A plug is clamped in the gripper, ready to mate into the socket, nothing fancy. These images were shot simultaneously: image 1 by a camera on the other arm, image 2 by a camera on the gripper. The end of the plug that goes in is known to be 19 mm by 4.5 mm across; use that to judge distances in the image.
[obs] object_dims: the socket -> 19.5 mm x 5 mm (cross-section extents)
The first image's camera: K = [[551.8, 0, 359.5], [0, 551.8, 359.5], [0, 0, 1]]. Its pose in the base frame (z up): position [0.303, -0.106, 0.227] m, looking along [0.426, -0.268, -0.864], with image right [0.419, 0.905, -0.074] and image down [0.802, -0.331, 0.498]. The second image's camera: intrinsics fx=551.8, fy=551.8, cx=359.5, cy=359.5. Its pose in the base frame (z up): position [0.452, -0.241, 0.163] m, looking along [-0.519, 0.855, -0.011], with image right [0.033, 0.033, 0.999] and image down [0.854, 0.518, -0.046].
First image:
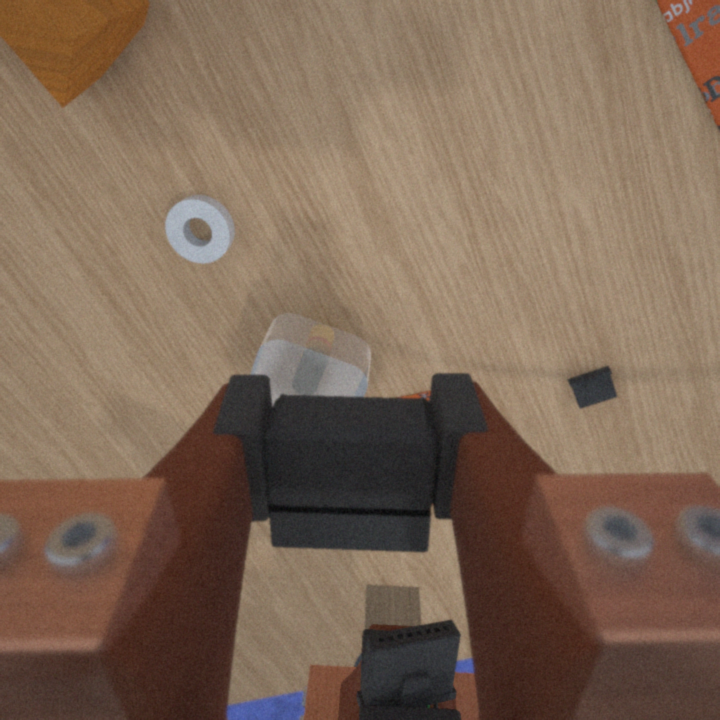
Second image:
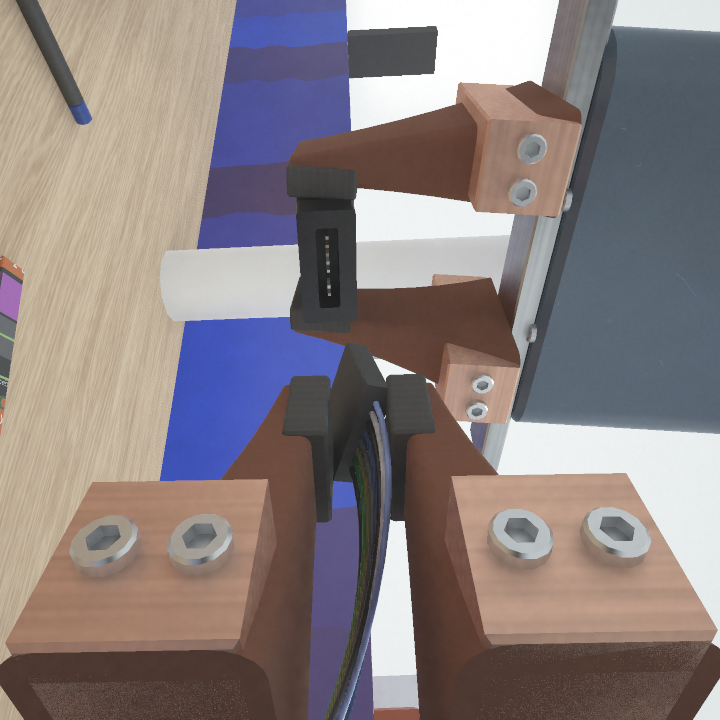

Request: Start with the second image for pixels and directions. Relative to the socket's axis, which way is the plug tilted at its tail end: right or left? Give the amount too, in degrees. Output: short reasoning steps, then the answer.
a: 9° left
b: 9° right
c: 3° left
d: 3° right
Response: Leading end at (342,385)
10 mm back along its center line: (354,413)
If it were straight, that would be at (346,417)
The difference has a component of 8.1 px right
At about 5.44 px/mm, that's 8.1 / 5.44 = 1.5 mm
Its tail end leans asin(1.5 / 10) = 9° that way, so its leading end points left
Answer: b
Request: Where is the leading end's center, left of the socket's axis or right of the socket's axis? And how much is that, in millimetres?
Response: Right, 0.5 mm
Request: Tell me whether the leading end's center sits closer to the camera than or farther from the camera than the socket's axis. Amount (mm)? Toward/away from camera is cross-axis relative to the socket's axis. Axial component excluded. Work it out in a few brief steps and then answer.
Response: The second image: leading end at (342,385), socket at (328,269)
The first image: leading end at (414,634), socket at (351,523)
Let g be the gap along the axis, d the offset away from the second image's camera, and s the offset to the right in the second image
s ≈ 0.5 mm
In the second image it looks 22.8 mm out along the axis: 0.41 g + 0.91 d = 22.8
In the first image it looks 21.2 mm out along the axis: 0.74 g + 0.07 d + 0.67 s = 21.2
Solving: g = 27.0 mm, d = 12.9 mm
Answer: Farther, 12.9 mm
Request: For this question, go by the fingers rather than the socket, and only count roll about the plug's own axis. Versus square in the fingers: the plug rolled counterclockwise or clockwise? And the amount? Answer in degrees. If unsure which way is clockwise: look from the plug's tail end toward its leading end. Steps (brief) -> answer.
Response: Across its leading end, its midline runs from (332,383) to (353,386)
Square in the fingers, that would run from (331,386) to (353,383)
So it's rolled about 18° clockwise
Answer: Clockwise, 18°
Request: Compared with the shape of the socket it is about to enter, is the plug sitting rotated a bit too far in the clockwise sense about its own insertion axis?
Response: Yes
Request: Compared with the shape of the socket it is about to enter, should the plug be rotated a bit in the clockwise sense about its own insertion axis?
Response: No
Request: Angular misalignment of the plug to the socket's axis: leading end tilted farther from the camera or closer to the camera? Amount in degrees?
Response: Farther, 3°
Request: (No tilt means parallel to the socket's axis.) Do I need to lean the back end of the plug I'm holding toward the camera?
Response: No.
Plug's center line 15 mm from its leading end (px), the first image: (407,691)
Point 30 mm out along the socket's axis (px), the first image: (351,636)
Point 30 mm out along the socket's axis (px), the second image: (335,338)
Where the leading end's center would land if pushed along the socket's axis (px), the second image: (335,318)
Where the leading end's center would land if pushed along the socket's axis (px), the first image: (422,531)
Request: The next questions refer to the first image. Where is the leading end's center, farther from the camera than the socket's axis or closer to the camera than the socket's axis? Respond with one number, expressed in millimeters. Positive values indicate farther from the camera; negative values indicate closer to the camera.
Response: -0.8
